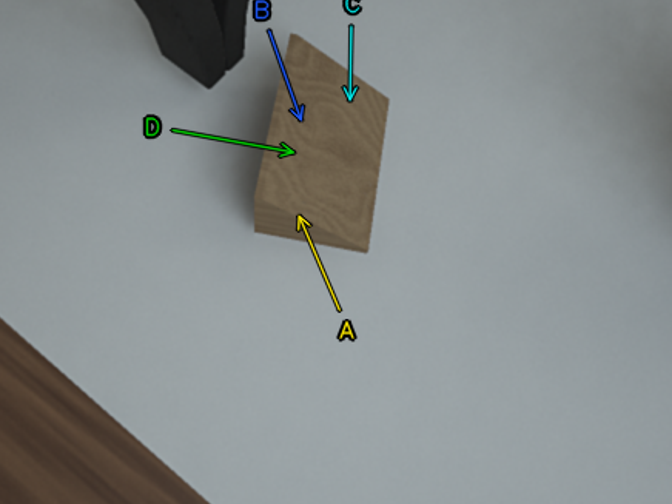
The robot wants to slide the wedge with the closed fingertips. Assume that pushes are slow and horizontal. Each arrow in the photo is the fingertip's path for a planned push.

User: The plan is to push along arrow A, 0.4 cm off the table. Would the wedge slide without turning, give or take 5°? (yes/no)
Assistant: no
